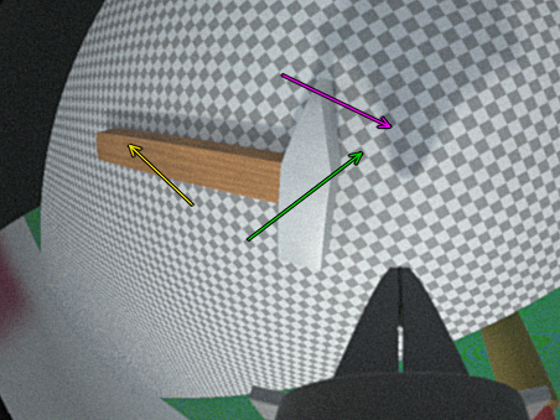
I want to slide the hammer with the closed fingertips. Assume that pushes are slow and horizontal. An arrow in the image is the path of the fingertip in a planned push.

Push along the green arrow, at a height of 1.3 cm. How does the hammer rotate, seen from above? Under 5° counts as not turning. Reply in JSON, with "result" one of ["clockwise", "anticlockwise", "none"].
{"result": "anticlockwise"}
